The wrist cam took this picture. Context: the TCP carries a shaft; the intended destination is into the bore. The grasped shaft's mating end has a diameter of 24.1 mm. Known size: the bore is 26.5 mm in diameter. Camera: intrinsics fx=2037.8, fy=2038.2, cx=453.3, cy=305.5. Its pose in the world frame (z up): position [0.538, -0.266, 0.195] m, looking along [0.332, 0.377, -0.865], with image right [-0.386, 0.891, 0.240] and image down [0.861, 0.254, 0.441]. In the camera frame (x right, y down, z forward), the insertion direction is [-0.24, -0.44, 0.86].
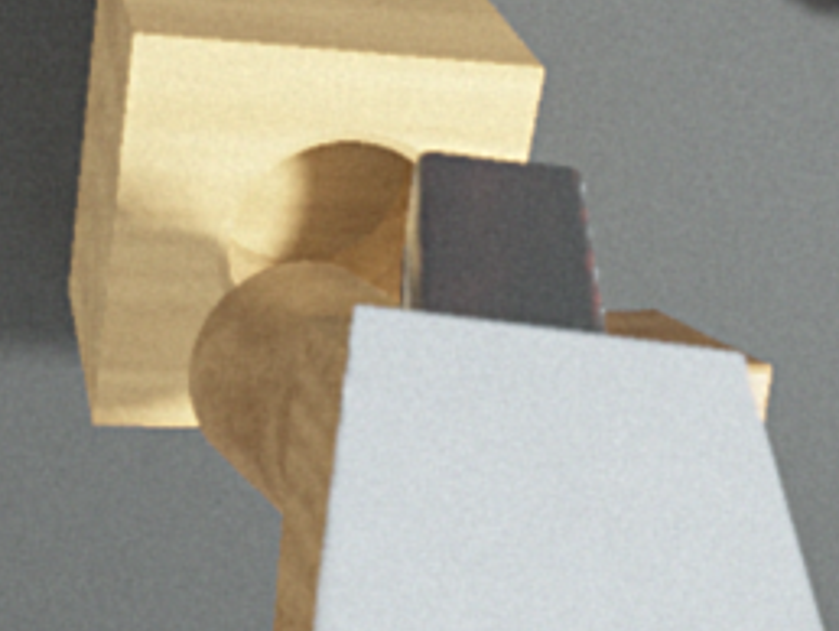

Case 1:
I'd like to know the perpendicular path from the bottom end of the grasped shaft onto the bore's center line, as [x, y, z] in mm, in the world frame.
[-7.0, 7.3, 0.0]
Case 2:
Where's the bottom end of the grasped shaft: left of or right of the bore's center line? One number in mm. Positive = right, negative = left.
-10.1
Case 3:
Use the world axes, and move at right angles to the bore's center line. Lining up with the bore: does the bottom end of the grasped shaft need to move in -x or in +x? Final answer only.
-x
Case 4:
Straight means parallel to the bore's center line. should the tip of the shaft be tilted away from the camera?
no
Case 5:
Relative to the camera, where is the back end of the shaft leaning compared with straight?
Toward the camera
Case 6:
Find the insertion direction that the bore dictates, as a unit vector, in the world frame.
[0.00, 0.00, -1.00]
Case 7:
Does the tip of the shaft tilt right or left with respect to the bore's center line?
Left
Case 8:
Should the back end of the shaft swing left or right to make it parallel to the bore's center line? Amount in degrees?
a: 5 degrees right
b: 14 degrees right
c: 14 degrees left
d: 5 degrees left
c
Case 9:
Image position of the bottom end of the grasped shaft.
[295, 369]
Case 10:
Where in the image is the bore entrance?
[343, 251]
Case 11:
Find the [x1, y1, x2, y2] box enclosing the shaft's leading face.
[188, 261, 397, 475]
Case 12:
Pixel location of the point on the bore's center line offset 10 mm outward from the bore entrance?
[361, 288]
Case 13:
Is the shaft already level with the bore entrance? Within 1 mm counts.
No
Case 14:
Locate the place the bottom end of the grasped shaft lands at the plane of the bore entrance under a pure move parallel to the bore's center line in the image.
[264, 286]
